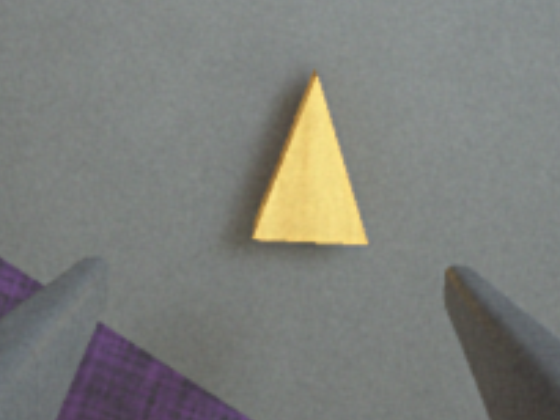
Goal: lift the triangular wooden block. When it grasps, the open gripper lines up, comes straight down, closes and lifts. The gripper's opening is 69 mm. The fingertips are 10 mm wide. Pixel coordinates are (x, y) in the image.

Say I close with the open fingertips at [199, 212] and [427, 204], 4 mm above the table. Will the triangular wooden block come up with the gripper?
Yes
